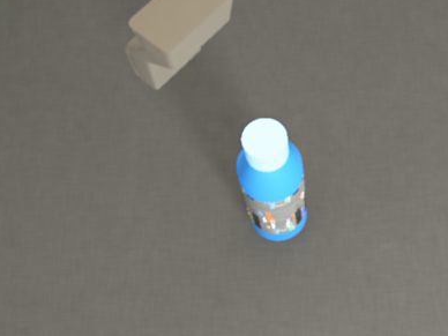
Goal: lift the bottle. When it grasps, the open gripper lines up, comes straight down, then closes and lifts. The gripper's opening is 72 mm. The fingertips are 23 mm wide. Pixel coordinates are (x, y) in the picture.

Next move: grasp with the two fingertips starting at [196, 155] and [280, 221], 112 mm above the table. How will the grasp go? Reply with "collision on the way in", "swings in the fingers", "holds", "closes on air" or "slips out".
closes on air
